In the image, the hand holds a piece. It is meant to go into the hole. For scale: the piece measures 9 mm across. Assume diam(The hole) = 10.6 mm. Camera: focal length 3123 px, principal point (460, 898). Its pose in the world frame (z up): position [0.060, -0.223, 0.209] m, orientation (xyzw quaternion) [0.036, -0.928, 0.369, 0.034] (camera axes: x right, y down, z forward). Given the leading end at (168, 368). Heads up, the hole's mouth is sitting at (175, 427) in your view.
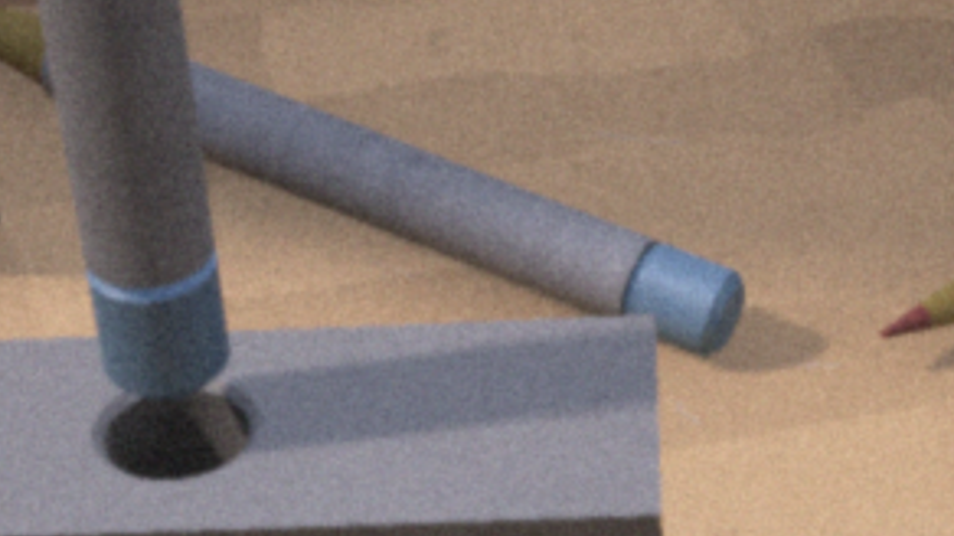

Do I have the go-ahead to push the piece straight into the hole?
Yes. It's lined up and straight, so guide it straight in.
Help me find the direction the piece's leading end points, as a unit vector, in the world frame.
[-0.15, 0.00, -0.99]
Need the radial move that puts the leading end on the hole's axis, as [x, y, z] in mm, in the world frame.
[0.1, 0.4, 0.0]
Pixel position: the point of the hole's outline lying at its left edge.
(102, 438)
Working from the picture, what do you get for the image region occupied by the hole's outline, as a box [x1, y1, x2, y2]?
[102, 381, 249, 474]
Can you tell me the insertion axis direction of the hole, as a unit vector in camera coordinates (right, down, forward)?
[0.06, 0.69, 0.72]
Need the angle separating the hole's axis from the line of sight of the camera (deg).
53
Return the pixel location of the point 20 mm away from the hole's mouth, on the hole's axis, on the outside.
(137, 187)
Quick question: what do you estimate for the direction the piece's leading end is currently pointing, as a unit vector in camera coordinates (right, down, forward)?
[0.06, 0.69, 0.72]
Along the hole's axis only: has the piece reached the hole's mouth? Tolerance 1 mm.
no
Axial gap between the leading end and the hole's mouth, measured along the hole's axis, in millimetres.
5 mm
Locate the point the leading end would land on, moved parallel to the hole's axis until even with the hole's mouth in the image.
(177, 423)
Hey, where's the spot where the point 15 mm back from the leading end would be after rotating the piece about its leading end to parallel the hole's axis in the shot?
(139, 186)
